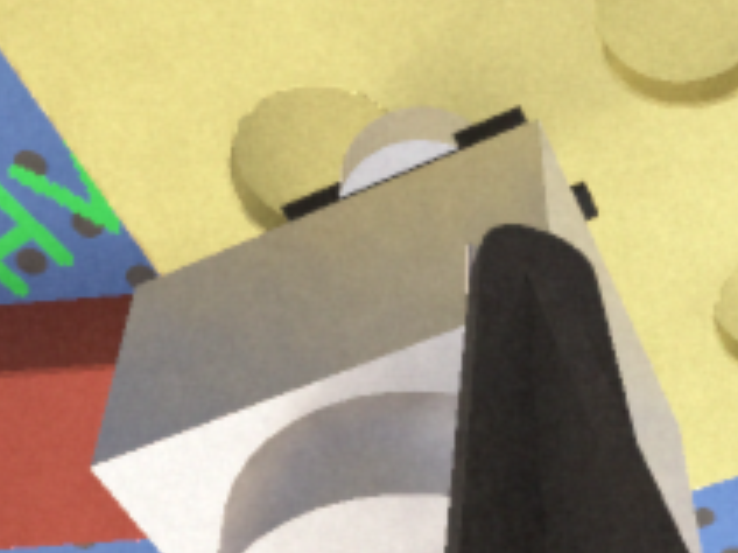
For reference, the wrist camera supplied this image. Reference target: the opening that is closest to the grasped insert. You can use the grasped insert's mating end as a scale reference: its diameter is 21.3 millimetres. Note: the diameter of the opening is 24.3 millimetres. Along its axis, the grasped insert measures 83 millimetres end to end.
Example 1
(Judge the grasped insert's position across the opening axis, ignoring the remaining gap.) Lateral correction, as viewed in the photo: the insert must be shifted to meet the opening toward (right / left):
Left
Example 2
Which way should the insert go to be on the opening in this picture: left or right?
left
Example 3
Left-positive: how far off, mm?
-13.2 mm
